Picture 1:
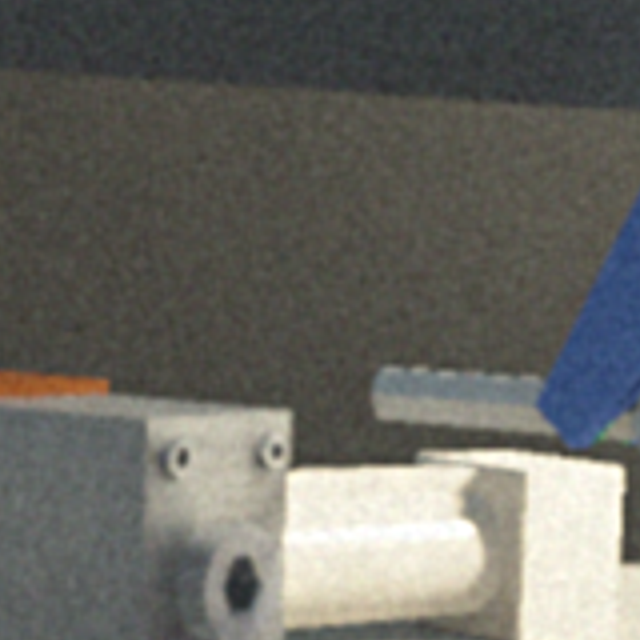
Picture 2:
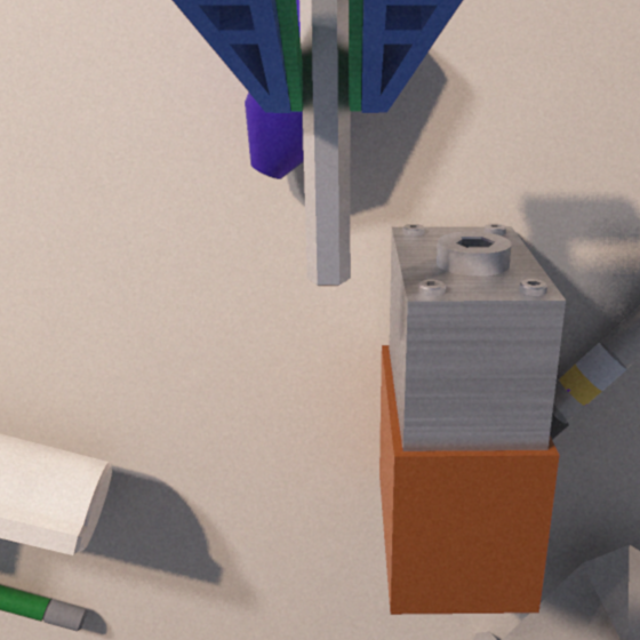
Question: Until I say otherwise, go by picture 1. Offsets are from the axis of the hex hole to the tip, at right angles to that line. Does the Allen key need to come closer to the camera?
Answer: Yes.
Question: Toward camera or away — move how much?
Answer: 29.7 mm toward the camera.
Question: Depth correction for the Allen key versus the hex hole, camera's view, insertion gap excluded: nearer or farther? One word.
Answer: nearer
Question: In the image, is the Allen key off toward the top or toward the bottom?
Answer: Top
